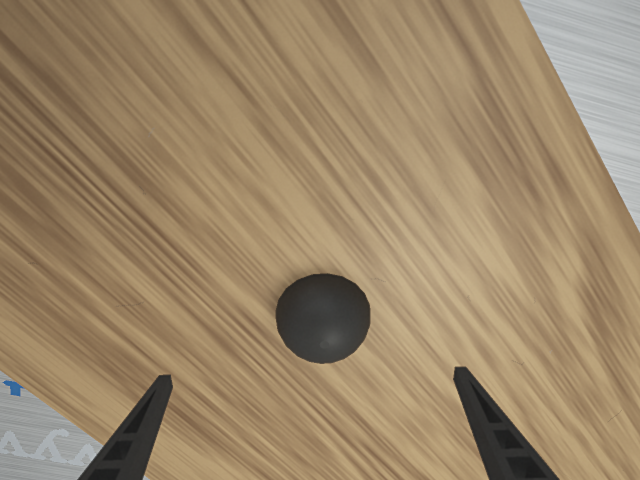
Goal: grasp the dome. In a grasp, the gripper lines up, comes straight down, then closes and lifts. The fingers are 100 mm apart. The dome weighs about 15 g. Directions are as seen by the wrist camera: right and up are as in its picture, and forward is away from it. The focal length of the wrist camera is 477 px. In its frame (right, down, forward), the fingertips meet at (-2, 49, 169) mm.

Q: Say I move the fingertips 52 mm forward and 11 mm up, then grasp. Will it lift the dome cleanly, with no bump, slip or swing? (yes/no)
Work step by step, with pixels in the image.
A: Open fingertips: (207, 324) and (422, 319)
Their height above the table: 7 mm
Way in: clear.
The fingers overlap it by 16 mm from their tips.
Width at the pads: 42 mm
Once gripped, the pads press on it about 20° from head-on.
Weight: about 15 g
Center of mass: (323, 325), 1 mm horizontally from the middle of where it's gripped
The pads can hold that.
Answer: yes

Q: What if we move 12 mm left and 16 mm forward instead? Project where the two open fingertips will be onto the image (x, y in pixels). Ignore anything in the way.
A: (153, 368) and (411, 361)

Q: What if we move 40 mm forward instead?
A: (200, 353) and (428, 347)

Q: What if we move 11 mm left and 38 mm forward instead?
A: (173, 355) and (403, 348)
